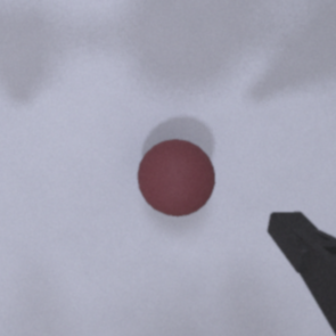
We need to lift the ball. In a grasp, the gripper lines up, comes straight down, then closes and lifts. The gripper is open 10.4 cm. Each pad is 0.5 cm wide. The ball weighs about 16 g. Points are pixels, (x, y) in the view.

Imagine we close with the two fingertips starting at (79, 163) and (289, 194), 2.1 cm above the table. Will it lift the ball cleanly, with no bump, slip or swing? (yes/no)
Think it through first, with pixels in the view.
Way in: clear.
The fingers overlap it by 1.6 cm from their tips.
Width at the pads: 3.6 cm
Once gripped, the pads press on it about 10° from head-on.
Weight: about 16 g
Center of mass: (175, 177), 0.1 cm horizontally from the middle of where it's gripped
The pads can hold that.
Answer: yes
